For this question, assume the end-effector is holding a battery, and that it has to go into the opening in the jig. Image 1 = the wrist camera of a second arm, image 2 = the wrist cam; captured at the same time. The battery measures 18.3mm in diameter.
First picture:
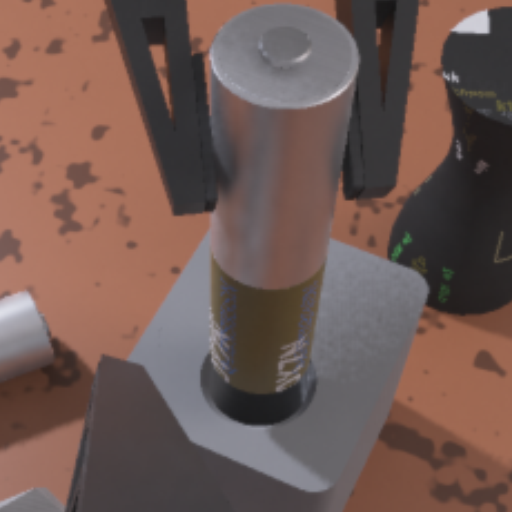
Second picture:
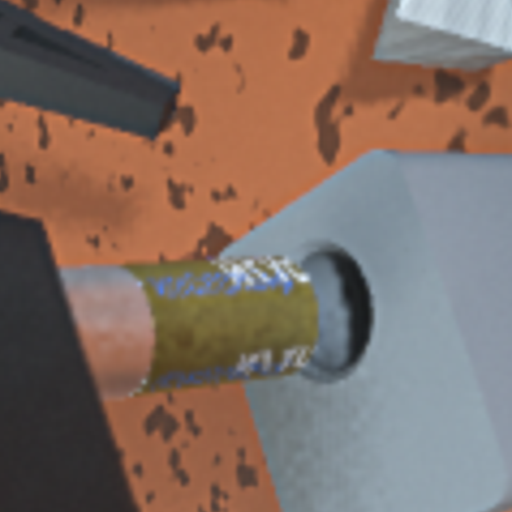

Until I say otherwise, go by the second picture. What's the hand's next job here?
It's lined up and straight, so push it straight in.
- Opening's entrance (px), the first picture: (258, 378)
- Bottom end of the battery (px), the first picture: (260, 352)
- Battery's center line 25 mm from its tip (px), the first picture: (267, 263)
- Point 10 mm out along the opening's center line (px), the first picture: (260, 348)
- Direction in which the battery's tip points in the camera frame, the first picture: [-0.01, 0.43, 0.90]
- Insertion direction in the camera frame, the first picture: [-0.01, 0.43, 0.90]
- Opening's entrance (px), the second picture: (320, 311)
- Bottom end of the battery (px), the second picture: (278, 316)
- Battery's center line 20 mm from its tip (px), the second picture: (173, 325)
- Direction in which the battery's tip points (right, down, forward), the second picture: [0.78, -0.04, 0.63]
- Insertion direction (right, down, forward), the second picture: [0.78, -0.04, 0.63]
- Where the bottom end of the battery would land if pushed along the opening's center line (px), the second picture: (320, 312)
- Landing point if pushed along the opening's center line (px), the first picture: (258, 378)
